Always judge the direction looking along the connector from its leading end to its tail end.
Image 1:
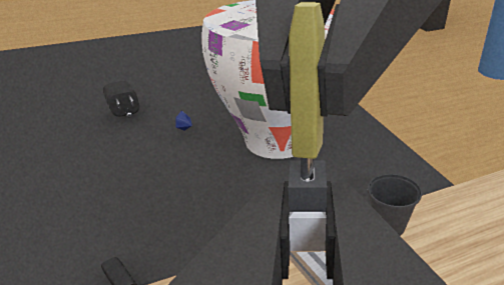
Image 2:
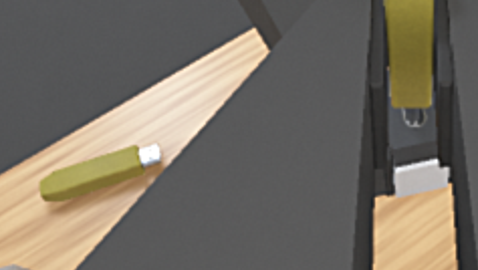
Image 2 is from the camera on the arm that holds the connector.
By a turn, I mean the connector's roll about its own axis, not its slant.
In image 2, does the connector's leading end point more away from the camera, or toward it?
away
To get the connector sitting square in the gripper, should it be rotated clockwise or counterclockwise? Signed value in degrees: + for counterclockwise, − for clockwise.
0
